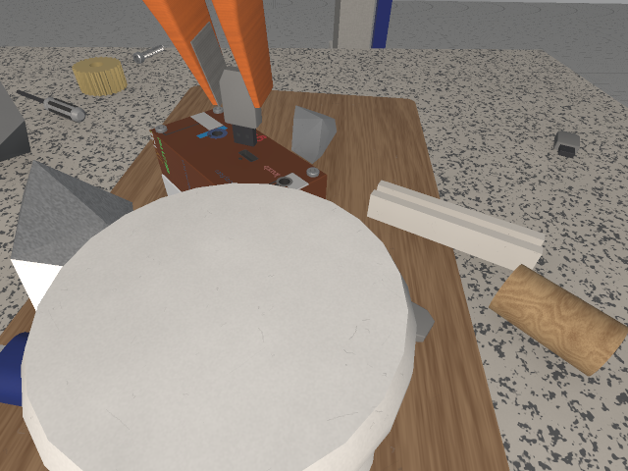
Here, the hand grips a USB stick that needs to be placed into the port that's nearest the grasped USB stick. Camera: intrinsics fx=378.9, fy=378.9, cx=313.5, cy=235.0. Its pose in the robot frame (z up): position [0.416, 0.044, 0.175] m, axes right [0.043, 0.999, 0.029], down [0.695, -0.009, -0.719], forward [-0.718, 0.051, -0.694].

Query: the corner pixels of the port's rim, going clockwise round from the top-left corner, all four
(238, 152), (245, 149), (258, 158), (251, 161)
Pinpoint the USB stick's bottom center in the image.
(245, 142)
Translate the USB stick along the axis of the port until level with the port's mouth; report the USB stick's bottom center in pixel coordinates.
(247, 156)
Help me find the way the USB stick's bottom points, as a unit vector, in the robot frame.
[0.00, 0.00, -1.00]
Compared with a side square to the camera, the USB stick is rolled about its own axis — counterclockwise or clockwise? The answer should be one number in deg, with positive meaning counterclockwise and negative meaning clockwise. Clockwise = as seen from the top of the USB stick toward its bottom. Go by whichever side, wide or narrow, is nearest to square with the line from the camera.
-30
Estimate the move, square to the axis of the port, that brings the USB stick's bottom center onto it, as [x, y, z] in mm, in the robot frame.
[-0.5, 0.6, 0.0]
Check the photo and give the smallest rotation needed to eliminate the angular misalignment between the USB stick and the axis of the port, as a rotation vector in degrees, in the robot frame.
[0, 0, 0]
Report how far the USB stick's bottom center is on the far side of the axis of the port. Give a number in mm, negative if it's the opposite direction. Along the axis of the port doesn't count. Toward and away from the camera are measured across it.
0
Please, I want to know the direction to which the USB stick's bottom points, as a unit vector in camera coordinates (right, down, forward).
[-0.03, 0.72, 0.69]
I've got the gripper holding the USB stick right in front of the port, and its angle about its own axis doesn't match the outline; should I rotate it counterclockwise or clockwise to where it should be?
Rotate it 28° clockwise.
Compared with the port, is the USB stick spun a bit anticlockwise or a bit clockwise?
anticlockwise
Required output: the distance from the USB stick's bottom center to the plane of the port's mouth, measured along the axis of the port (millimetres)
8
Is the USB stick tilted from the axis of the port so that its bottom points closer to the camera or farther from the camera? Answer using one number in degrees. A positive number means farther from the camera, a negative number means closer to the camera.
0
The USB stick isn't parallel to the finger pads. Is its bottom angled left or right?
left
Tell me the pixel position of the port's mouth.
(248, 155)
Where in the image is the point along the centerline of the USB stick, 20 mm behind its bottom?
(242, 108)
